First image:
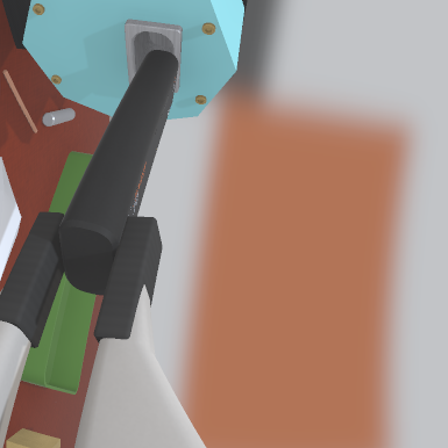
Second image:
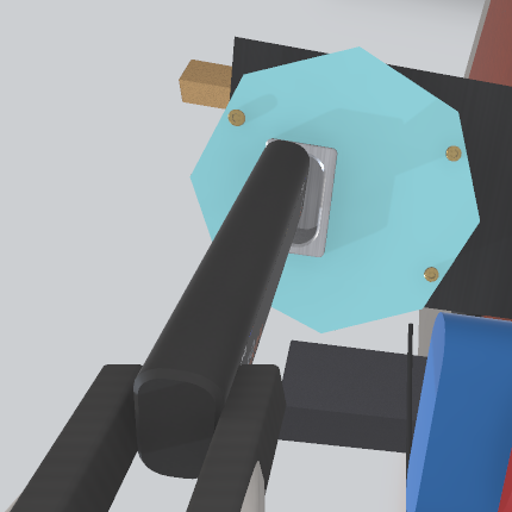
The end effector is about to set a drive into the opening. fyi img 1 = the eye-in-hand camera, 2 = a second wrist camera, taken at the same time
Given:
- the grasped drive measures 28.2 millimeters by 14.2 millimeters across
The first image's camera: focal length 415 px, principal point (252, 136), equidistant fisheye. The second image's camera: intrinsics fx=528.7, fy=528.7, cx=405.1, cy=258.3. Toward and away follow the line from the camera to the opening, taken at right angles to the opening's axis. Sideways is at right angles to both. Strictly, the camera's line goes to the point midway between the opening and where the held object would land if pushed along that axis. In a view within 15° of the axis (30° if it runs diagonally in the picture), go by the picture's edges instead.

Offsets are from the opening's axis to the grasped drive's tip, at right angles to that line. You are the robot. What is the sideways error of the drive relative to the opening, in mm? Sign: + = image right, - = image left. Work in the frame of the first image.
+4.9 mm
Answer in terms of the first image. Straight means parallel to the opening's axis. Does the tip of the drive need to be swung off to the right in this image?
No.
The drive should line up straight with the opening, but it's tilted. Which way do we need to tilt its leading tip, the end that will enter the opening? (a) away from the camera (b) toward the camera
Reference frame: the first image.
b
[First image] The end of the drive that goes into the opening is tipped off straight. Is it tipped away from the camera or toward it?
away
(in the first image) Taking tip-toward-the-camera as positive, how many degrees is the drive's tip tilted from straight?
-19 degrees
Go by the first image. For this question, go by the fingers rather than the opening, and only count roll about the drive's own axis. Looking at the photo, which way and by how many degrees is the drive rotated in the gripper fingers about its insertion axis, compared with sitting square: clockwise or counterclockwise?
clockwise, 14°
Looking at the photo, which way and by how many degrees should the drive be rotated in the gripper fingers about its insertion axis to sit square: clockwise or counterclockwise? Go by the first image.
counterclockwise, 14°
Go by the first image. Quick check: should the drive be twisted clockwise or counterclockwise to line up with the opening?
counterclockwise
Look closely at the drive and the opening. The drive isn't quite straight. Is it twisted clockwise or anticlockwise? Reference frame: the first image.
clockwise
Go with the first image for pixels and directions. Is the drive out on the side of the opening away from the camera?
Yes
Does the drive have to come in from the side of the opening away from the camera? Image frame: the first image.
Yes
